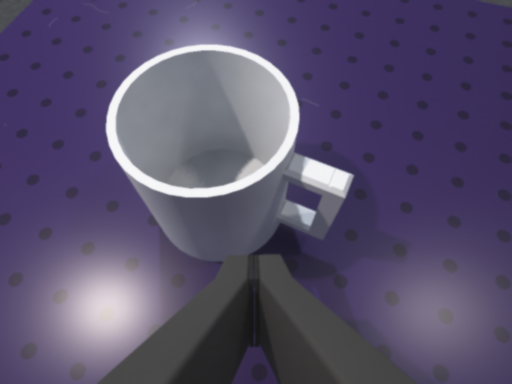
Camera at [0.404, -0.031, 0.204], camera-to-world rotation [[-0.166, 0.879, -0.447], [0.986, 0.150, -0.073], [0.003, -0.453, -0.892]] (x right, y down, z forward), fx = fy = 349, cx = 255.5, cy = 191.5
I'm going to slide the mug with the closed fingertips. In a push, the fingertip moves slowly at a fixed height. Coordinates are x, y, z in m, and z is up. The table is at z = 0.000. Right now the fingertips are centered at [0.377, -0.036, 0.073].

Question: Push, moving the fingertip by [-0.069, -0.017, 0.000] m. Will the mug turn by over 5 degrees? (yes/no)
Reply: yes

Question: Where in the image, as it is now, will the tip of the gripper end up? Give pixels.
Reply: [242, 129]

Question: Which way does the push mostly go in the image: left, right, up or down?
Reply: up

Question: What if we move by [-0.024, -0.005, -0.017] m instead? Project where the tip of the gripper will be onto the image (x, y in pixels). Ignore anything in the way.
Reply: [252, 236]

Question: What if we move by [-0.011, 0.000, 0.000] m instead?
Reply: [258, 255]

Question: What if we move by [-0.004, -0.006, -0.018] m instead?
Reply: [240, 281]

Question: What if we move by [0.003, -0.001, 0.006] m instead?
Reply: [248, 291]

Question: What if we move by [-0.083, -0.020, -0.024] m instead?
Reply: [243, 135]

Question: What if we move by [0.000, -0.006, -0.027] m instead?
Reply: [240, 296]

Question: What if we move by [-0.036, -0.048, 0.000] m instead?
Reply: [157, 181]

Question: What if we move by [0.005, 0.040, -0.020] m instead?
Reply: [350, 325]
